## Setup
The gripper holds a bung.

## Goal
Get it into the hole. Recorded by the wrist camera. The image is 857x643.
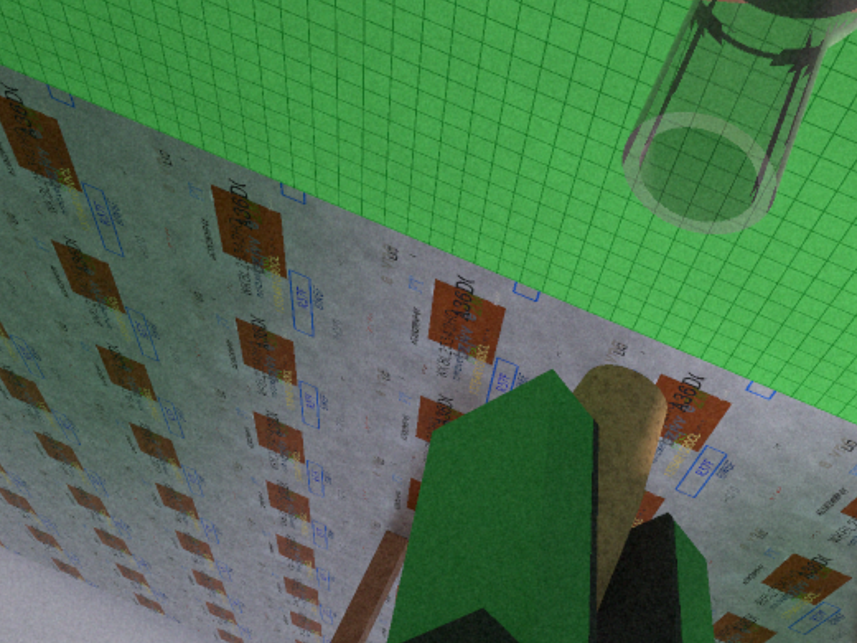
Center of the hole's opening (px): (697, 176)
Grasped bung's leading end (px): (624, 396)
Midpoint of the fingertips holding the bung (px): (575, 496)
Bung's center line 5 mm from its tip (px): (611, 423)
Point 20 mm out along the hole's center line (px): (652, 288)
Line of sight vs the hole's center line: 45 degrees
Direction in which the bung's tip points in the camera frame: [0.39, -0.74, 0.54]
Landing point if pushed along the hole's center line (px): (676, 265)
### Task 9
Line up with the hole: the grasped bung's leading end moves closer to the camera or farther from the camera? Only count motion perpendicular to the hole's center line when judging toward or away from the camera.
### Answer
Closer
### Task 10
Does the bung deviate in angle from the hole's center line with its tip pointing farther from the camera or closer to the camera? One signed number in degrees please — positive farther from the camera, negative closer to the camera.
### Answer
4
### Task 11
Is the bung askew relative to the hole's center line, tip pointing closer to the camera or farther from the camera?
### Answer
Farther
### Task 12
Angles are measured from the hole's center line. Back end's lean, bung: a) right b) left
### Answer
b
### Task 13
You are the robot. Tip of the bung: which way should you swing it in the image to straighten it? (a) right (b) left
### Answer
b
